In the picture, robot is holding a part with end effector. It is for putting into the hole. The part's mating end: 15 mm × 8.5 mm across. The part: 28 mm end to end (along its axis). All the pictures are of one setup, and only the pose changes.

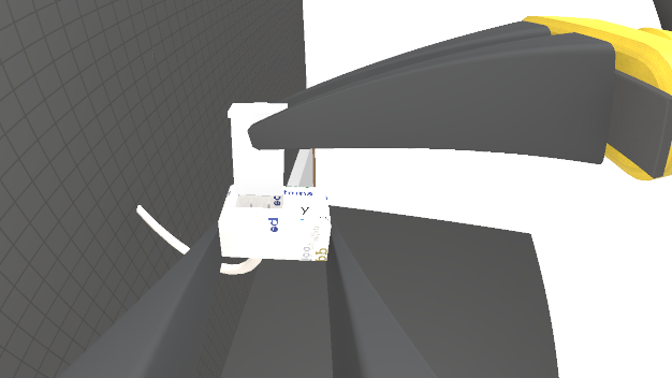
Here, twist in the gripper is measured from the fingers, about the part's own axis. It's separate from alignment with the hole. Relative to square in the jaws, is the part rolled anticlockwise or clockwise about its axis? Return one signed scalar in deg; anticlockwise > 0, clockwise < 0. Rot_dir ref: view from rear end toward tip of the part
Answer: 0
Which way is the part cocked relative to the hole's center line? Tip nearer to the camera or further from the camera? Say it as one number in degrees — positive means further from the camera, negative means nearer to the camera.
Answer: 0
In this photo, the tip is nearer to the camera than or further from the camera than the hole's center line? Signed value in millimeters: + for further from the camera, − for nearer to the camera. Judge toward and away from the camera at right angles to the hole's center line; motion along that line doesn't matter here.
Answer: 0.0
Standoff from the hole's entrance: 4.2 mm

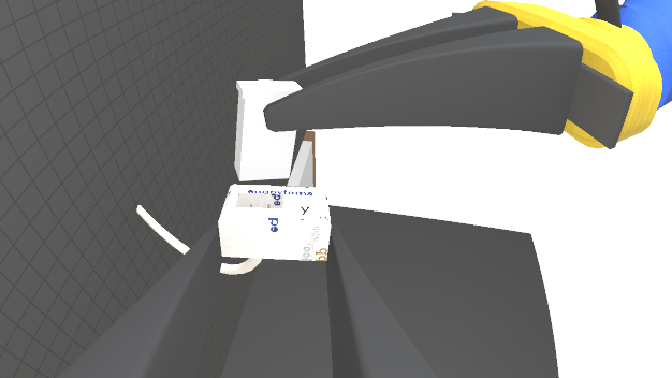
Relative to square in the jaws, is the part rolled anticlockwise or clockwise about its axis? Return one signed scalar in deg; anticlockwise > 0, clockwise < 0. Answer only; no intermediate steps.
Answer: 0
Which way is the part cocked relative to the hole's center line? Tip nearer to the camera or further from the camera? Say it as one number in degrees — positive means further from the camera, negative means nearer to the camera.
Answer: 5
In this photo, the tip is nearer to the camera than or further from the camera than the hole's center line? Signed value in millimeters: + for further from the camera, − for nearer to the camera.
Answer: -4.2
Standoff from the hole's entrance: 12.4 mm

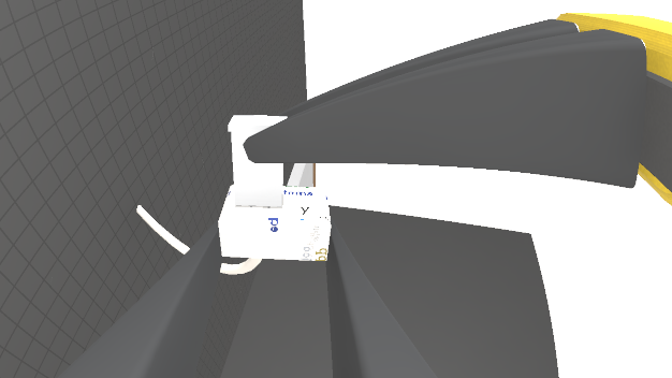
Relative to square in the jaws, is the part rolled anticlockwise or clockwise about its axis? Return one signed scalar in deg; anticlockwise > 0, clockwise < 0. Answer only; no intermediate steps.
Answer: 11
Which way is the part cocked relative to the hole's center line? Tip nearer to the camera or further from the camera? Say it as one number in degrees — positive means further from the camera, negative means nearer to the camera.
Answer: 0
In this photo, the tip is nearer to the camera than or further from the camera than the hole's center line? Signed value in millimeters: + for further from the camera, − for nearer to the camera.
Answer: 0.2
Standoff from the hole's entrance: 0.2 mm

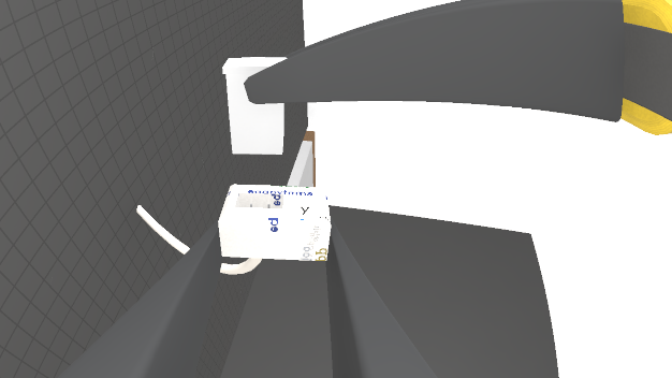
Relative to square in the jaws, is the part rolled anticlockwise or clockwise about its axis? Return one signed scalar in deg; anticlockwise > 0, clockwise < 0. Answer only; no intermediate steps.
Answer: 0
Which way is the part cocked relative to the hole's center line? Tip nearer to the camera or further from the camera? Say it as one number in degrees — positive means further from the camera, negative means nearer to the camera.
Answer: 8
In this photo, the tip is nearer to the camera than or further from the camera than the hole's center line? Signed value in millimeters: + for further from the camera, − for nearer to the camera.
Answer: 1.6
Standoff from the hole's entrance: 18.3 mm

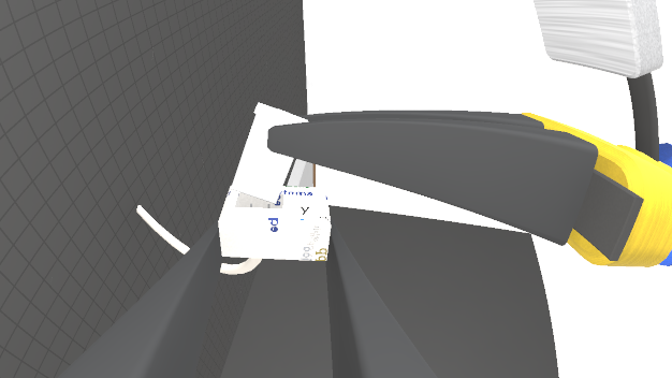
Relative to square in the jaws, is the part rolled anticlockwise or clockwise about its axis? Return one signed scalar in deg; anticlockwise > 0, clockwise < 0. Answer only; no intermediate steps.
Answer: 0
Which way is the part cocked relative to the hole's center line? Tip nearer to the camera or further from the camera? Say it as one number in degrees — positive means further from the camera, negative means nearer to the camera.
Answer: -6
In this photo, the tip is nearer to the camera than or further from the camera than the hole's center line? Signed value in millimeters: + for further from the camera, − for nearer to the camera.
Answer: 0.6
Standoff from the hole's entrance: 3.0 mm

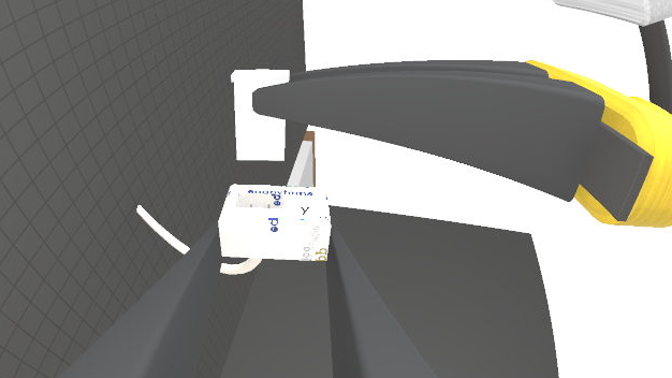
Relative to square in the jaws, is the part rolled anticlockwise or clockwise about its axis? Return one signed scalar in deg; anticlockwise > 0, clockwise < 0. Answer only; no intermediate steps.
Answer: 1
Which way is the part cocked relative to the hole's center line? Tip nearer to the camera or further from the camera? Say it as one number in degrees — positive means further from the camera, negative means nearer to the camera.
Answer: 0
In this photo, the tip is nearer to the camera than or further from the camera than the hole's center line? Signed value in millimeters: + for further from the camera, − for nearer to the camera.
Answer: 6.0
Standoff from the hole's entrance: 13.6 mm

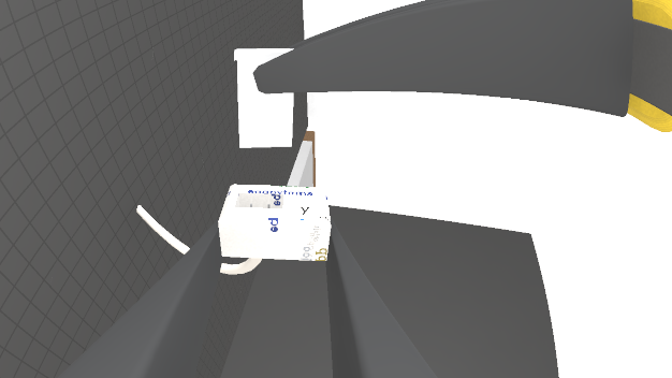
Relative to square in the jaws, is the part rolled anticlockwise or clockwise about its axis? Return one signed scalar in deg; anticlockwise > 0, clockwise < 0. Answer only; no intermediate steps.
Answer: 8
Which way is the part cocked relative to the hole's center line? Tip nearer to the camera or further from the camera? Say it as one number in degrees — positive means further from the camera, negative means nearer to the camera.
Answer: 0
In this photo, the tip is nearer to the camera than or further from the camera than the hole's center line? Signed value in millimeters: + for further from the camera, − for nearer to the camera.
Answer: -1.3
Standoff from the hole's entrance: 21.2 mm
